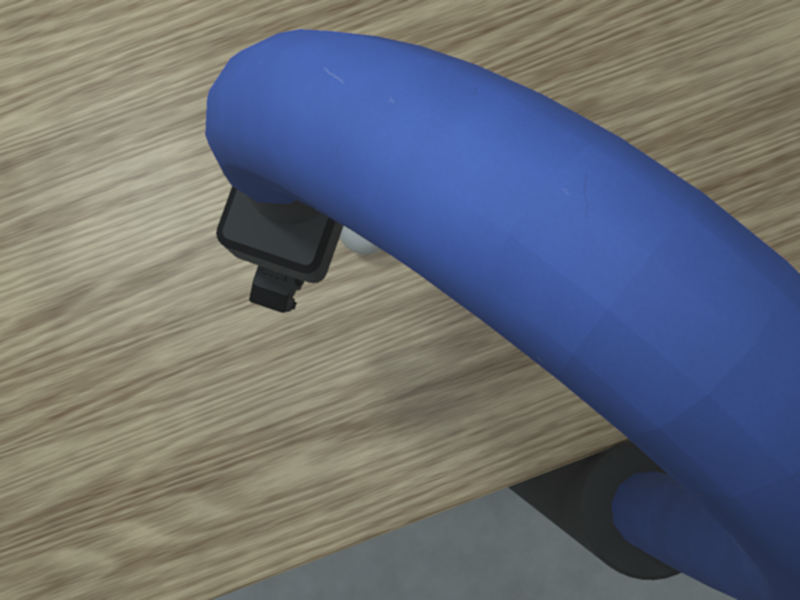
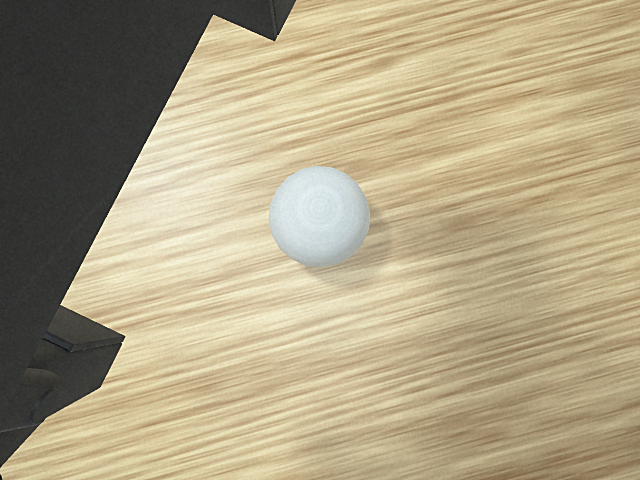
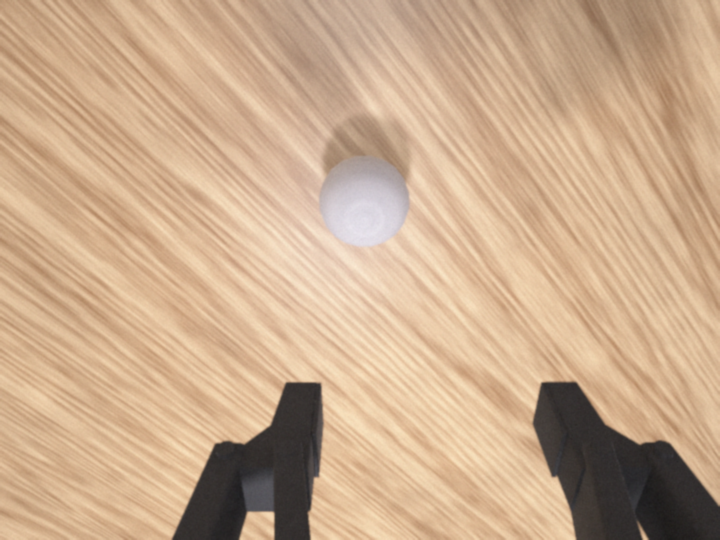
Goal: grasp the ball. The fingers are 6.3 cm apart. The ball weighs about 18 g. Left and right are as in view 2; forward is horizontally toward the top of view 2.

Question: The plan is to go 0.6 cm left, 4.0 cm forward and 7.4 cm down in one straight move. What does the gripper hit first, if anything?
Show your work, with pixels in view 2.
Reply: Path of the gripper's tip: [164, 165] to [216, 113]
Height above the table: 11.4 cm to 4.0 cm
Nothing is in the way.
Answer: Nothing
